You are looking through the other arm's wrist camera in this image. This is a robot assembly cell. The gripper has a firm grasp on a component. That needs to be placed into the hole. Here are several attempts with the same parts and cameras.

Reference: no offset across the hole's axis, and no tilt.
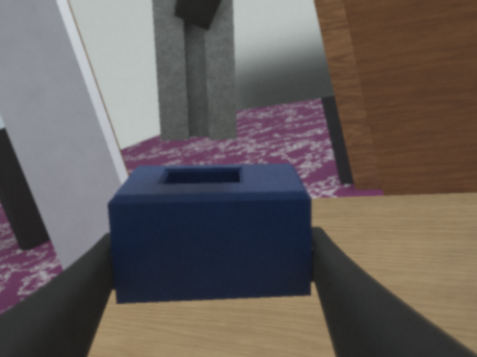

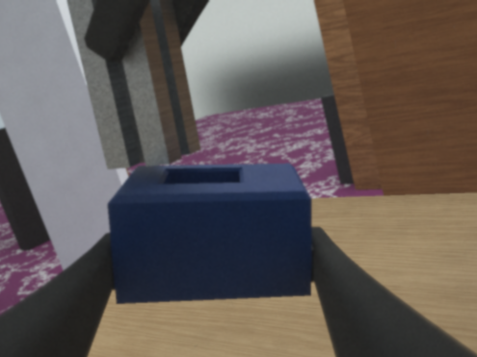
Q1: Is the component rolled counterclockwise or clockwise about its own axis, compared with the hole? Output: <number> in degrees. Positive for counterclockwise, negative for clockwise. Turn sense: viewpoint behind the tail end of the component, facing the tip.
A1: -23
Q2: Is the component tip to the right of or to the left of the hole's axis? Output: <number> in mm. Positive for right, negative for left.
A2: -13.0
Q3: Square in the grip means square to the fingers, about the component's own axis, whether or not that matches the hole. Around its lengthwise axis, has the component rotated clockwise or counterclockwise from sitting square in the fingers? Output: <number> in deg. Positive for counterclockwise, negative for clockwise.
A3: -1
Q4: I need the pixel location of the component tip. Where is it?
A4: [155, 159]
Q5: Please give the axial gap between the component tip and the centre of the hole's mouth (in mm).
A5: 3.5

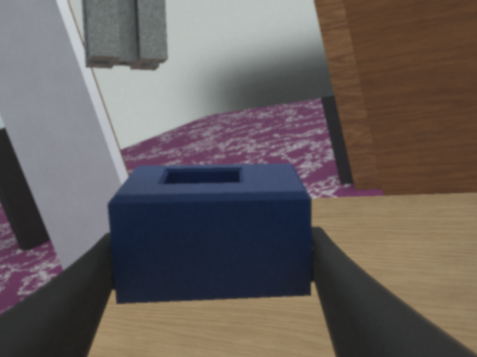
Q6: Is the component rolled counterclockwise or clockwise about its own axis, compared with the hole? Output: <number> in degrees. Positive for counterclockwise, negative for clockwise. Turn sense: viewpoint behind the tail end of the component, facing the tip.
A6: 17
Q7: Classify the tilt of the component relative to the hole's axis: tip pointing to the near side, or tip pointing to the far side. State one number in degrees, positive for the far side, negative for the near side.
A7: -11
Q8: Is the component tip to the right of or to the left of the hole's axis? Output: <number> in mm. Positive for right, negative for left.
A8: -19.5
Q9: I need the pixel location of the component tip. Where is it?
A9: [125, 63]
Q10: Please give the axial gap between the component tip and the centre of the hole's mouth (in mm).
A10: 30.5

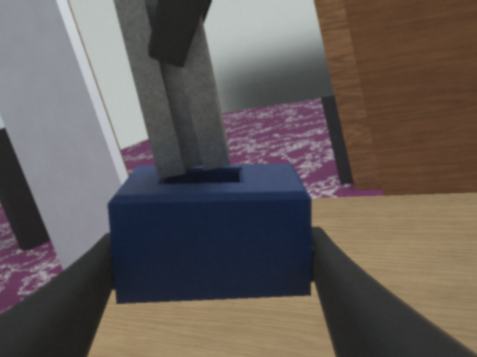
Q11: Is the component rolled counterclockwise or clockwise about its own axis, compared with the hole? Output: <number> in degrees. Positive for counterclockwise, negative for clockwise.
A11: 0
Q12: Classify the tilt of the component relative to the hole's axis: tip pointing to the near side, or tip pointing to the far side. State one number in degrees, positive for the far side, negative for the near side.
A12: 4
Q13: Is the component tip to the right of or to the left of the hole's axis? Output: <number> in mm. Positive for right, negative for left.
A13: -1.8
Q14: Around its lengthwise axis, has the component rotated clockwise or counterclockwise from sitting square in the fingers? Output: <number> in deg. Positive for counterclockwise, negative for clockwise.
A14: 0
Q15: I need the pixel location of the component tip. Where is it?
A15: [195, 163]
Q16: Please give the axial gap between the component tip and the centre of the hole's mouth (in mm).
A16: 2.6

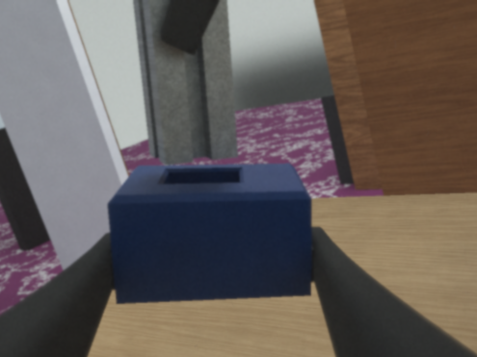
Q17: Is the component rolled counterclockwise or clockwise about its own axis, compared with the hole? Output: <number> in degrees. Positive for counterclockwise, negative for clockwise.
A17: 19
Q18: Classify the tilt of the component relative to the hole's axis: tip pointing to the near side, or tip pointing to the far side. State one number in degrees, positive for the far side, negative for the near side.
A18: 0
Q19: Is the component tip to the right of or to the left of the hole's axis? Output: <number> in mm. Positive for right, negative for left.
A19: -2.5
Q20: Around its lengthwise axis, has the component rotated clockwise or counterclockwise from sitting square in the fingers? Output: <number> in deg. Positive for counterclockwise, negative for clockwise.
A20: 19
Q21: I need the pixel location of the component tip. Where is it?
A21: [192, 155]
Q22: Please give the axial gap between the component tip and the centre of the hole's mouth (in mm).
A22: 5.6

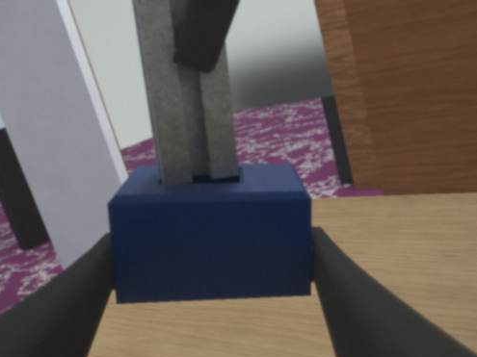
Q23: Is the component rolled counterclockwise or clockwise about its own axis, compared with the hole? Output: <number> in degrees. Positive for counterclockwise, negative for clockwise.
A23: 11
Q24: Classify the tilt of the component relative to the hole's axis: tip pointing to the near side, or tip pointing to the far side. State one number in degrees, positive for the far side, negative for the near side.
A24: 5
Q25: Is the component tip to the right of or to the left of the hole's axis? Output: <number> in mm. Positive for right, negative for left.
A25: -1.6
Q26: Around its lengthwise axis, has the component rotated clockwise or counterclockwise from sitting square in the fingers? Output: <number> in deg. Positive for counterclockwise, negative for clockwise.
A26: -6
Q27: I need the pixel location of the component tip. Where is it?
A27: [196, 171]
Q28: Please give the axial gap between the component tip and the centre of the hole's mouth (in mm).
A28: 1.7

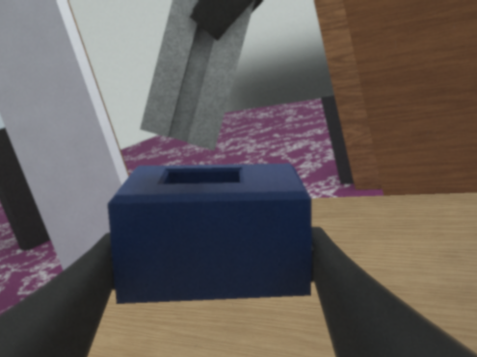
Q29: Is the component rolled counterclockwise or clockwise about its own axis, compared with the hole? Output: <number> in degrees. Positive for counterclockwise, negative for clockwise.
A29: 1
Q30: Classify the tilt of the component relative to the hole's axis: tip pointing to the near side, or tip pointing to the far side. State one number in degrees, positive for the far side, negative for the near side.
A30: -6
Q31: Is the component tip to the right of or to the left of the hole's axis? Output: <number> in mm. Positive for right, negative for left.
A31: -6.0
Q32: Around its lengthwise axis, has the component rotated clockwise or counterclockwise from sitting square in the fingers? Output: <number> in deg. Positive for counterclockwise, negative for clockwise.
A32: 0
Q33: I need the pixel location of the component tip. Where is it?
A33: [179, 139]
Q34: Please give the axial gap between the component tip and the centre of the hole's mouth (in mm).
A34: 10.3

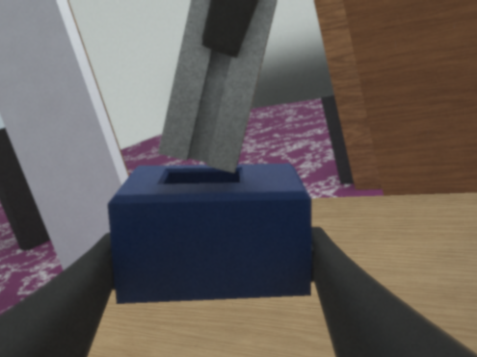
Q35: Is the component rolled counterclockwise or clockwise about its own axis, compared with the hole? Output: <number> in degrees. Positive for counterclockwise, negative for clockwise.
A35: -4
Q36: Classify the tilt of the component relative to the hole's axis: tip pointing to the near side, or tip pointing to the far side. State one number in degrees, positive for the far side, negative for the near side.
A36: -2
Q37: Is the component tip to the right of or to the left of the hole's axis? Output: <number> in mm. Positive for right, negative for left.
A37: -0.4
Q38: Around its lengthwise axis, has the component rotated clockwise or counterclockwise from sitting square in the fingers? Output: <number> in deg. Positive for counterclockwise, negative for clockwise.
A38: -1
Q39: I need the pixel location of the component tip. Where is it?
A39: [200, 159]
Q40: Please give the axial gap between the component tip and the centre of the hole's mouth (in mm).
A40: 5.7
